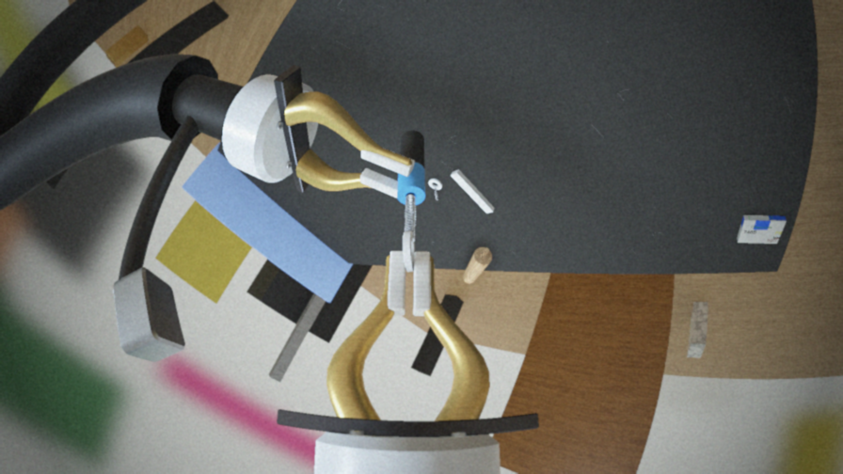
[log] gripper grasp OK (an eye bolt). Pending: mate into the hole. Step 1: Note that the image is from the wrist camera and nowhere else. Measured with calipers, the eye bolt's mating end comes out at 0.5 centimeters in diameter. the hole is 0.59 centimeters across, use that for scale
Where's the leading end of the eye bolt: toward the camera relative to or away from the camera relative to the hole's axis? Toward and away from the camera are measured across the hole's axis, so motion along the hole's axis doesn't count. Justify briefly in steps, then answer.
Tip at [410, 197], hole at [411, 196]
Gap along the axis ≈ 4.9 mm
Pushed straight in, it lands at [410, 190]
Its miss has a component of 5.5 px toward the camera
Scale that way ≈ 1.31 px/mm
Offset = 5.5 / 1.31 = 4.2 mm
Final answer: toward
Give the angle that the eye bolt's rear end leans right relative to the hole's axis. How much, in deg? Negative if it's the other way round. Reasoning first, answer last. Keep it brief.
Tip at [410, 197]
30 mm back along its center line: [409, 247]
If it were straight, that would be at [409, 246]
The difference has a component of 0.2 px right
At about 2.21 px/mm, that's 0.2 / 2.21 = 0.1 mm
Its rear end leans asin(0.1 / 30) = 0° that way
Final answer: 0
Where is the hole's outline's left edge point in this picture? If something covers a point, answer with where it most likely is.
[405, 196]
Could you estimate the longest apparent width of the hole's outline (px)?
11 px
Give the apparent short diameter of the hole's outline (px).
8 px
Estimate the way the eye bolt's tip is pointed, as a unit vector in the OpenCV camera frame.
[0.00, -0.83, 0.56]
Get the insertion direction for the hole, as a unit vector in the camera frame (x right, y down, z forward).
[0.00, -0.81, 0.58]
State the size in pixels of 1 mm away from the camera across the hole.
1.3
